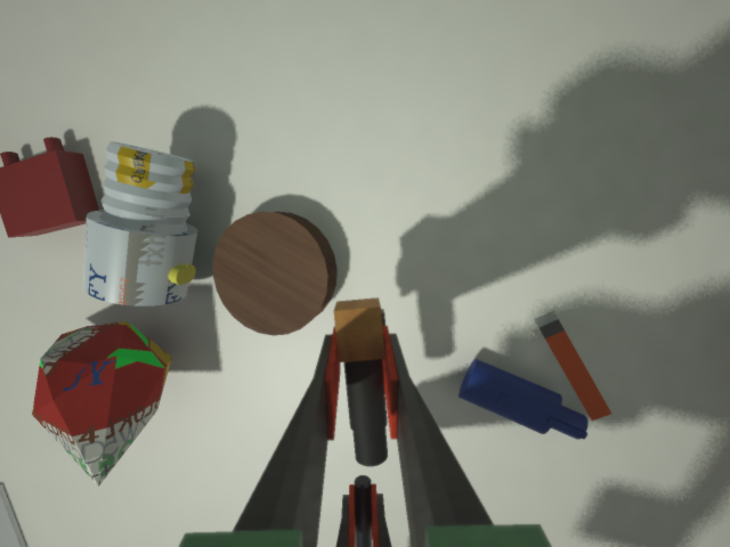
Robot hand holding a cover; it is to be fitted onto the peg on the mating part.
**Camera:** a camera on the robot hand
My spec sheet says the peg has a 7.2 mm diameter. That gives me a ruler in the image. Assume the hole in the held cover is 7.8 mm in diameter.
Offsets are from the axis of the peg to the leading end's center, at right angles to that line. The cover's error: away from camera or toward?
Toward the camera.
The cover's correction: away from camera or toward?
Away from the camera.
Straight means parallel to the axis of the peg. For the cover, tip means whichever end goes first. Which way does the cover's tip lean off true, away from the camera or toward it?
Toward
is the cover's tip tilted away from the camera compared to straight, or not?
no
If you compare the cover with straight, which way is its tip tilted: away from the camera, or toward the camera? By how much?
Toward the camera, 6 degrees
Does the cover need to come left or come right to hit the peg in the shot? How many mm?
Left, 3.8 mm
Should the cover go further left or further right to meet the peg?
left
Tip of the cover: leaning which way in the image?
Right
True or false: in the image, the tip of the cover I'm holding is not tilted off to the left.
True
